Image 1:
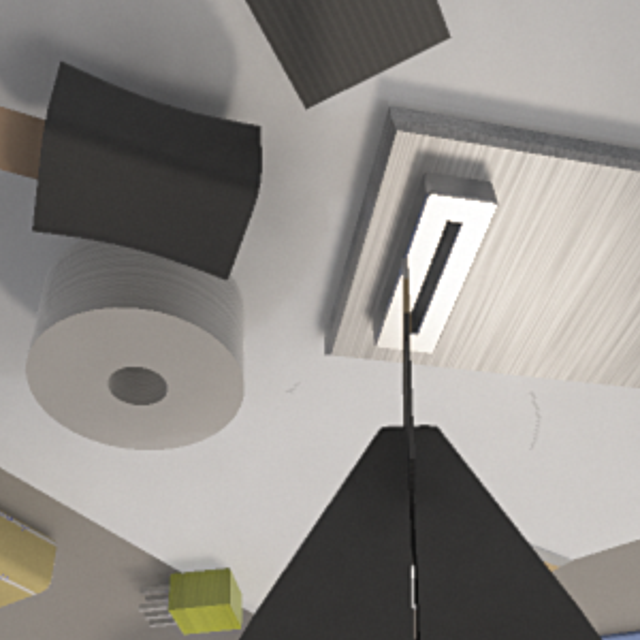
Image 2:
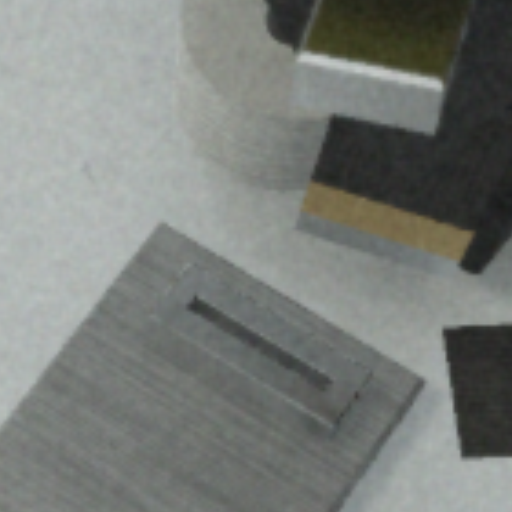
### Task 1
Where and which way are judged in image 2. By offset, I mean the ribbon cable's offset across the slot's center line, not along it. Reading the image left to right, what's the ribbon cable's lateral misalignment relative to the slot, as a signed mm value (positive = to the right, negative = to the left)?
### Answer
+11 mm
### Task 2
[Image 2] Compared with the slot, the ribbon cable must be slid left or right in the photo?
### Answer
Left
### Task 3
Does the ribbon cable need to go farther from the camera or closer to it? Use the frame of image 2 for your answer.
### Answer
Closer to the camera, by 6 mm.
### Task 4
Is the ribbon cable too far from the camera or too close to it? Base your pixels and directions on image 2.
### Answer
Too far from the camera, by 6 mm.
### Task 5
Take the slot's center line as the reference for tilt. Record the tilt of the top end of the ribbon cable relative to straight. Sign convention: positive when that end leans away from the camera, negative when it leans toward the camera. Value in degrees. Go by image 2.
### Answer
5°
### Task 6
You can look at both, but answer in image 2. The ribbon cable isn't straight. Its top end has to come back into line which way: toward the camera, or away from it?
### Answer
toward
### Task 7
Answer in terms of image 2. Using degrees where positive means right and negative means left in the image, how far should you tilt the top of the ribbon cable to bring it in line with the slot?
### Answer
-2°
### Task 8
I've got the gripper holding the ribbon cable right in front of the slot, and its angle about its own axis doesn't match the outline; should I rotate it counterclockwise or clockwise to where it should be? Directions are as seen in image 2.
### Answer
Rotate it 16° clockwise.
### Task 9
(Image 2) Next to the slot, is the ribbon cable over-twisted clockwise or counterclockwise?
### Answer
counterclockwise
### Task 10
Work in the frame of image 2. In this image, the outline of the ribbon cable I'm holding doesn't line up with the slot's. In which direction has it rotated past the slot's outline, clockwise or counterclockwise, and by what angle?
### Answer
Counterclockwise, 16°.
